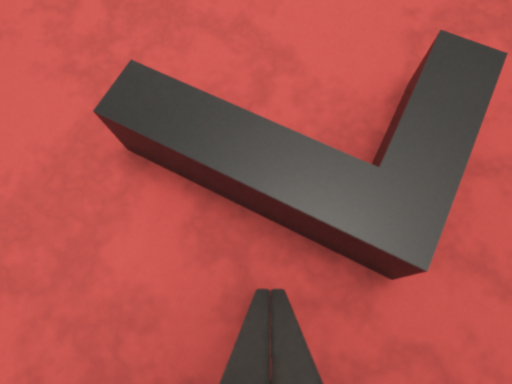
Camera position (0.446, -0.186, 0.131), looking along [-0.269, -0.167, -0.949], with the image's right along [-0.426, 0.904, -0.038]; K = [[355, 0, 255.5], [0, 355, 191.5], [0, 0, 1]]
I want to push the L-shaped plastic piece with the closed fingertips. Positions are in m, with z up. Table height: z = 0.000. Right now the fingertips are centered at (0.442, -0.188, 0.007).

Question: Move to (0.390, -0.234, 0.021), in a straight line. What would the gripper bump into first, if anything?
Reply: The L-shaped plastic piece

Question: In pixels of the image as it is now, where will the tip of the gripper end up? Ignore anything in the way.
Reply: (212, 101)

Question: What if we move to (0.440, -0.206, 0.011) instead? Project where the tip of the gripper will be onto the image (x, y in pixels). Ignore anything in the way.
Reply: (222, 268)

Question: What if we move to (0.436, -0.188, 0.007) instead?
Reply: (277, 280)
